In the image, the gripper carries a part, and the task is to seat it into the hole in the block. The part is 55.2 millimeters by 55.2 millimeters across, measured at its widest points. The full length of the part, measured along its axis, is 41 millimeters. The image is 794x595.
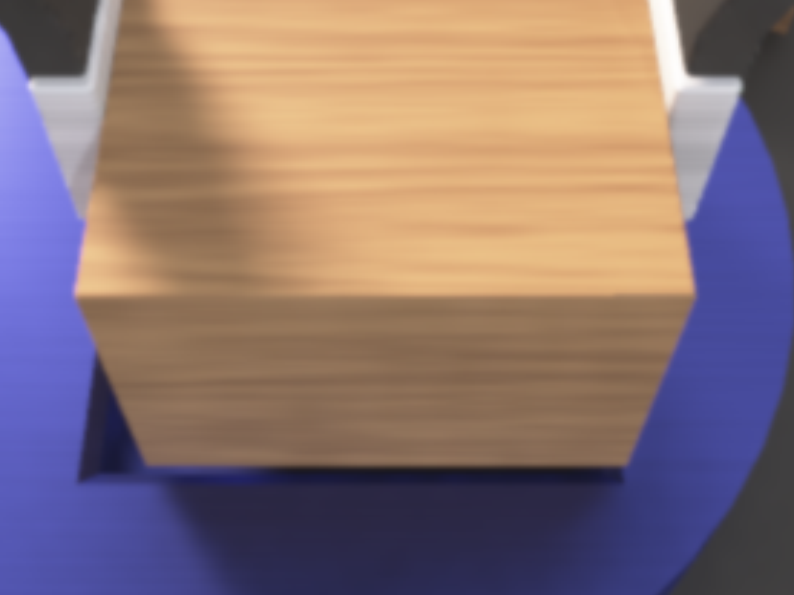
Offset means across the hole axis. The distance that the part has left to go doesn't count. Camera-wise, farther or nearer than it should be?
Nearer
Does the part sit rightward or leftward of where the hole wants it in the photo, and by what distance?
Rightward, 4 mm
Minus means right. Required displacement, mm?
4 mm
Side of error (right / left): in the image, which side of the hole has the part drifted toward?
Right
